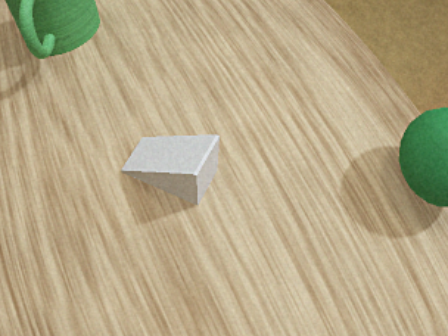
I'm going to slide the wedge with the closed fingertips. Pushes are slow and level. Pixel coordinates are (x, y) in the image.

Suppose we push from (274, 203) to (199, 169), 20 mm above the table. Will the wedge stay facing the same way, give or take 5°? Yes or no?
Yes
